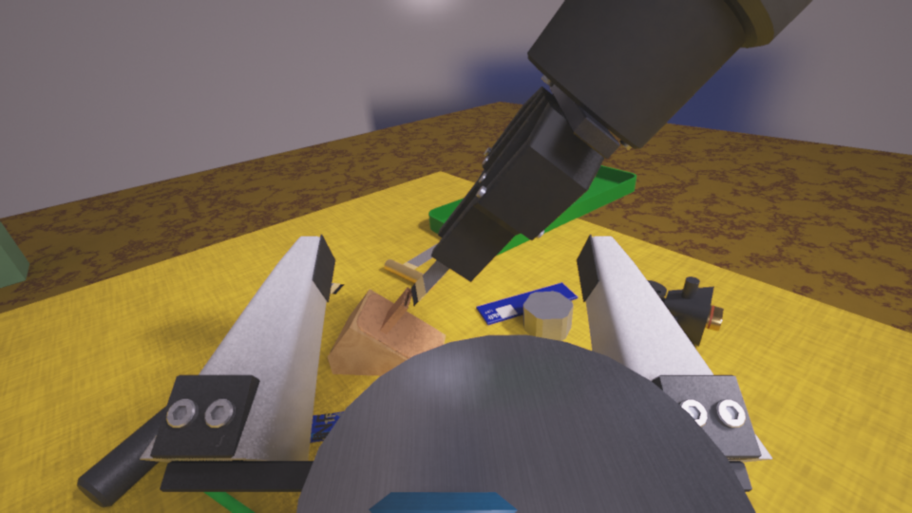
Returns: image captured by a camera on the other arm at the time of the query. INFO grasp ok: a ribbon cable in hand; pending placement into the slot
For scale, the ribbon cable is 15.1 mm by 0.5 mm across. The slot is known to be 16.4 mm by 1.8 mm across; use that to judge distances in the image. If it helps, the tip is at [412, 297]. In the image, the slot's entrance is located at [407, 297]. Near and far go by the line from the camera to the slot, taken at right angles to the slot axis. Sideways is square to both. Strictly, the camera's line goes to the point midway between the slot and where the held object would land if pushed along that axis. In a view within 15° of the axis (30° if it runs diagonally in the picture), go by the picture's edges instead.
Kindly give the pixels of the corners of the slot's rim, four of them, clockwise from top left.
[409, 289], [411, 290], [406, 306], [403, 304]
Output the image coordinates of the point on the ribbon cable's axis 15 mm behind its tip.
[430, 277]
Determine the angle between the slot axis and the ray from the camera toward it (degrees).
53
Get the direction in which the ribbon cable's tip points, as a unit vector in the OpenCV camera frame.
[-0.65, 0.68, 0.34]
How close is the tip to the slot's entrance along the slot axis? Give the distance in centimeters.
2.71 cm
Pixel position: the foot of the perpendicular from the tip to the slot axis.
[431, 269]
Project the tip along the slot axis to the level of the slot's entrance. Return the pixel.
[387, 327]
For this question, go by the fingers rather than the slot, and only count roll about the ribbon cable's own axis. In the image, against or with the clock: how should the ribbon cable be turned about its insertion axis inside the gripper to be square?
with the clock
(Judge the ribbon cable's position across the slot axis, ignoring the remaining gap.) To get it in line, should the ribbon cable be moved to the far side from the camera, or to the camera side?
To the far side from the camera, 33.0 mm.
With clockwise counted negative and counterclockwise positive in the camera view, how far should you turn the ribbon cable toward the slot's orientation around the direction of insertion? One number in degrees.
-16°
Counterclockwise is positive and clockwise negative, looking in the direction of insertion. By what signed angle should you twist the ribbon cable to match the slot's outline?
-16°
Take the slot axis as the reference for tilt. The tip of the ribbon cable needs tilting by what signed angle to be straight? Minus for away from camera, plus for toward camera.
-8°
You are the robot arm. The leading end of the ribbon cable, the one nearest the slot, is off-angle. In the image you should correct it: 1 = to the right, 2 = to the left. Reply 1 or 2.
1
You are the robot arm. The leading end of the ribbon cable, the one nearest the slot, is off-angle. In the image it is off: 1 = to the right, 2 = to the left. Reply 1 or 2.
2
